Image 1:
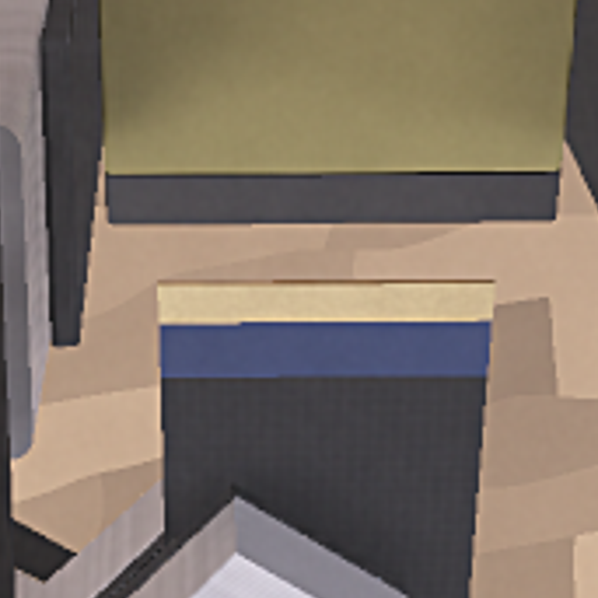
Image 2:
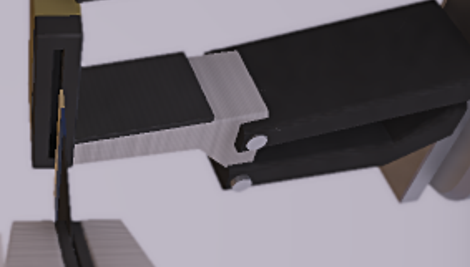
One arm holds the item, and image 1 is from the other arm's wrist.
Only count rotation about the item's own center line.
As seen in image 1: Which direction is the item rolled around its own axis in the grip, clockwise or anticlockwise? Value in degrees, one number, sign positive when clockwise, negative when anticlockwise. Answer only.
0

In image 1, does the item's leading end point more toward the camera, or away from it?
toward
